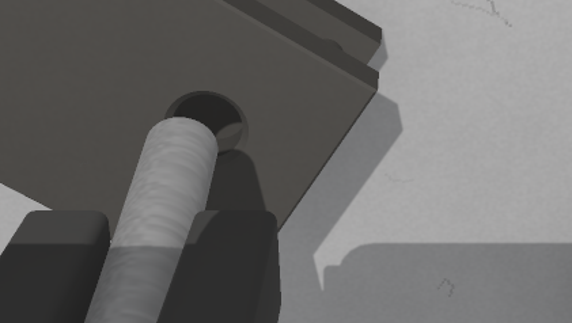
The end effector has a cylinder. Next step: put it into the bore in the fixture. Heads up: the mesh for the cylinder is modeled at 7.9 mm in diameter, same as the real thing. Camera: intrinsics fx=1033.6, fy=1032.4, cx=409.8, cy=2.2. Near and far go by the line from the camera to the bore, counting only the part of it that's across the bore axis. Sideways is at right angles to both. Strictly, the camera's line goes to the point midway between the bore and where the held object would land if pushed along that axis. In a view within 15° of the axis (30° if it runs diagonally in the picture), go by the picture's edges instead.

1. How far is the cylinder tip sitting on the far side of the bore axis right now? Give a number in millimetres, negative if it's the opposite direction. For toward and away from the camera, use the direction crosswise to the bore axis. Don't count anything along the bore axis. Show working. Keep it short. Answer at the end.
Tip at (182, 147), bore at (206, 129)
Gap along the axis ≈ 13.5 mm
Pushed straight in, it lands at (204, 94)
Its miss has a component of 32.3 px nearer to the camera
Scale that way ≈ 7.16 px/mm
Offset = 32.3 / 7.16 = 4.5 mm
Answer: -4.5

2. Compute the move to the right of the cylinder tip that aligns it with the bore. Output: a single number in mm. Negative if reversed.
1.8

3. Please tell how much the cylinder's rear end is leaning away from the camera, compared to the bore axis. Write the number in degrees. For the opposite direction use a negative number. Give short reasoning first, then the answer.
Tip at (182, 147)
20 mm back along its center line: (147, 271)
If it were straight, that would be at (137, 250)
The difference has a component of 17.3 px further from the camera
At about 8.97 px/mm, that's 17.3 / 8.97 = 1.9 mm
Its rear end leans asin(1.9 / 20) = 5° that way, so its tip points nearer to the camera
Answer: 5

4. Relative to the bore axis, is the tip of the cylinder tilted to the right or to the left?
Left
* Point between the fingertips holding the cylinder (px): (159, 251)
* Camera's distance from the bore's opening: 13.3 cm
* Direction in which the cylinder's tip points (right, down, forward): [-0.03, -0.46, 0.89]
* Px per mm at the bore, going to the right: 8.1
